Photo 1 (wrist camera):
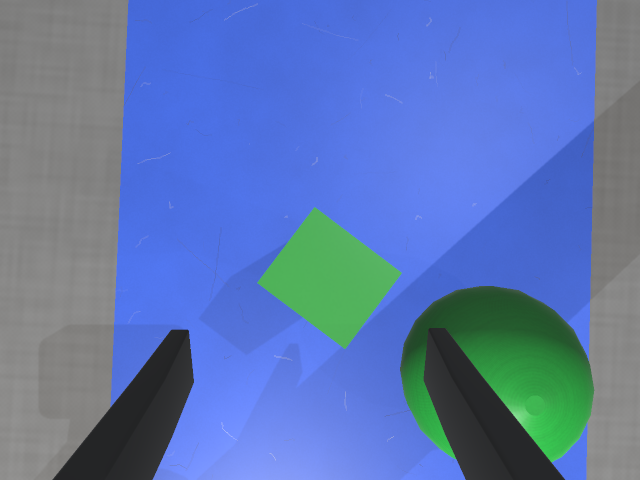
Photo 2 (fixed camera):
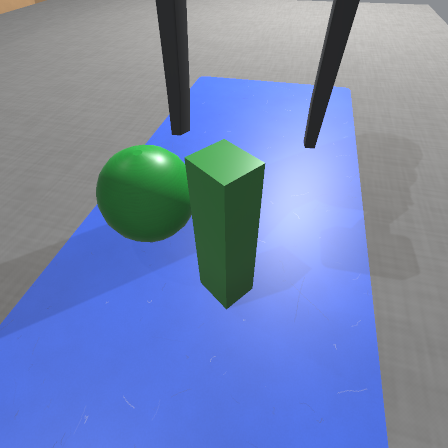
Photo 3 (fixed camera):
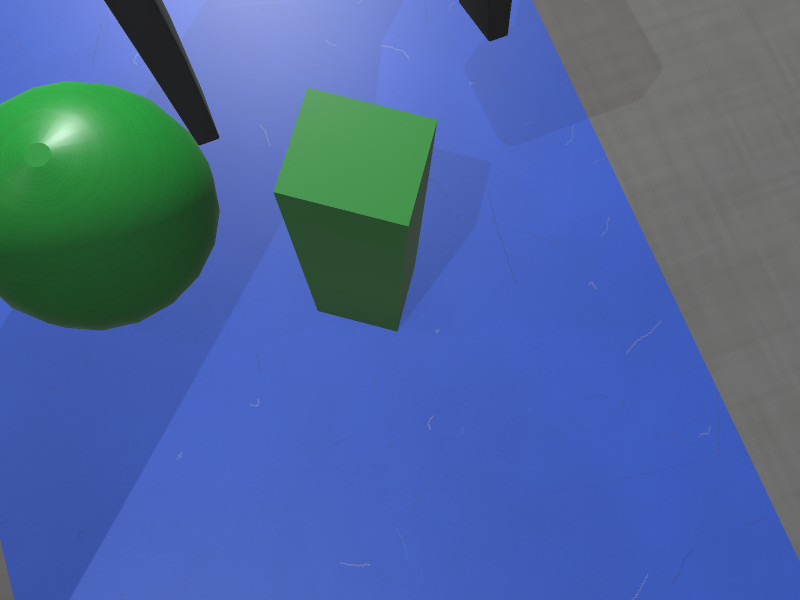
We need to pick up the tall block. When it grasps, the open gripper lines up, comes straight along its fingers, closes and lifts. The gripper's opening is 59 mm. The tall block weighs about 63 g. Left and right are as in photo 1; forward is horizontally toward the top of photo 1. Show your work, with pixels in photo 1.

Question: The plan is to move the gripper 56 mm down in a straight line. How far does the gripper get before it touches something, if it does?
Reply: Path of the gripper's tip: (309, 356) to (309, 320)
Height above the table: 104 mm to 48 mm
Nothing is in the way.
Answer: All the way
